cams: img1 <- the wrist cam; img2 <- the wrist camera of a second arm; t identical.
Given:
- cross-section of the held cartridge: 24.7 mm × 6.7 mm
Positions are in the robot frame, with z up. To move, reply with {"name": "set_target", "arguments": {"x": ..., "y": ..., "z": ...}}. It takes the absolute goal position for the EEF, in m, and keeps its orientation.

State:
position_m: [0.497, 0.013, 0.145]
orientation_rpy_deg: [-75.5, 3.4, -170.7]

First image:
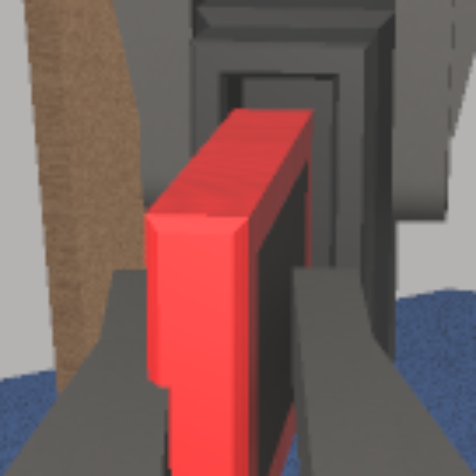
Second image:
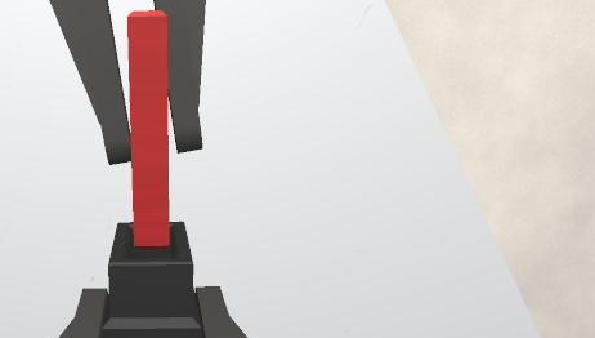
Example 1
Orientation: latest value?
[-75.5, 3.4, -170.7]
